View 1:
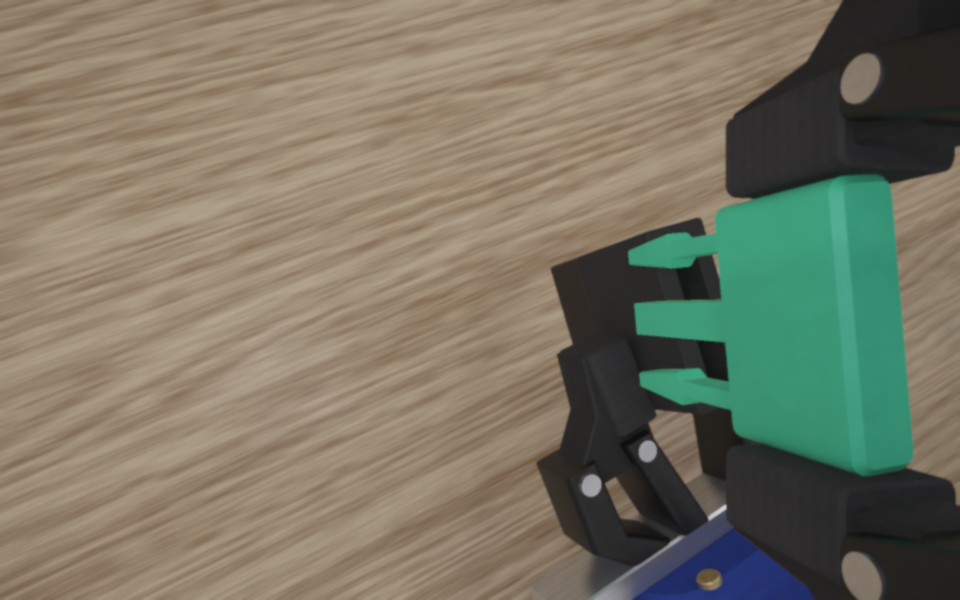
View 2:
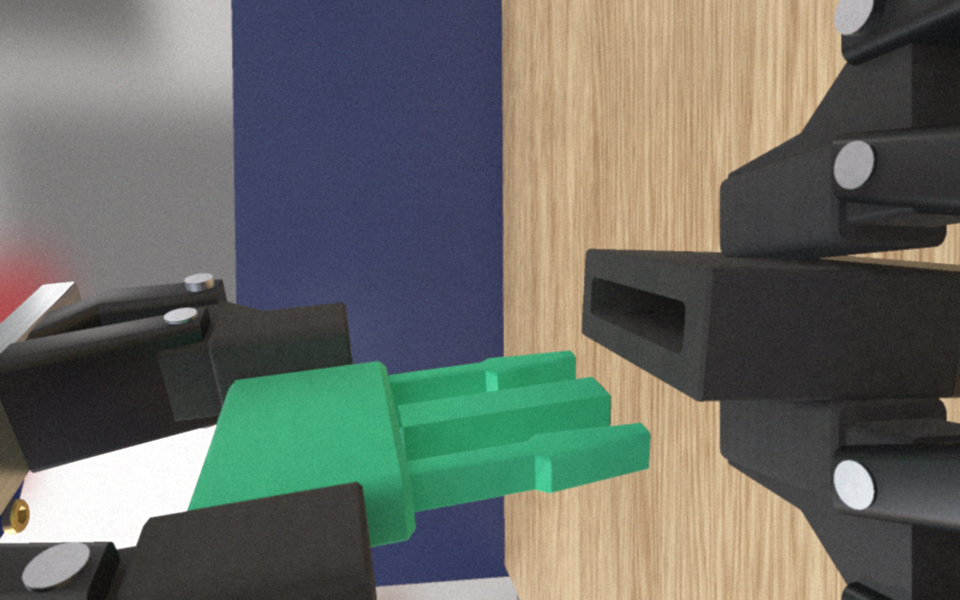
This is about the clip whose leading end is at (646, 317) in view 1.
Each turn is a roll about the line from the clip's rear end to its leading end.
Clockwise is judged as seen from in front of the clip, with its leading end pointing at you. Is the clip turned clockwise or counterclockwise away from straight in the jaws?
clockwise
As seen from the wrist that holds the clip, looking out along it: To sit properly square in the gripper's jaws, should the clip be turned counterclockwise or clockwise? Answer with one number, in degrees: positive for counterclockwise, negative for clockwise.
-6
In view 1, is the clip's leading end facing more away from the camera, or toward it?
away
